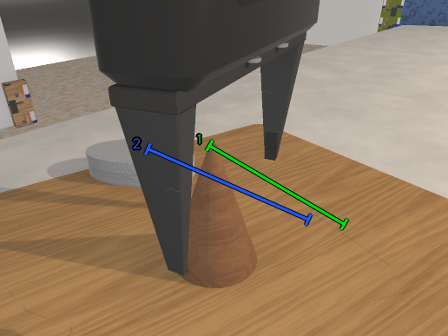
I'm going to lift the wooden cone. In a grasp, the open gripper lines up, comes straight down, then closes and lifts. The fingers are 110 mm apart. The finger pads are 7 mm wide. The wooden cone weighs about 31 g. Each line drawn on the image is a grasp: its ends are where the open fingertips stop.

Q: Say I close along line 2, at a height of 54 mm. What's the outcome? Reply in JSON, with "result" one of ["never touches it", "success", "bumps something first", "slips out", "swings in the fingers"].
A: {"result": "success"}
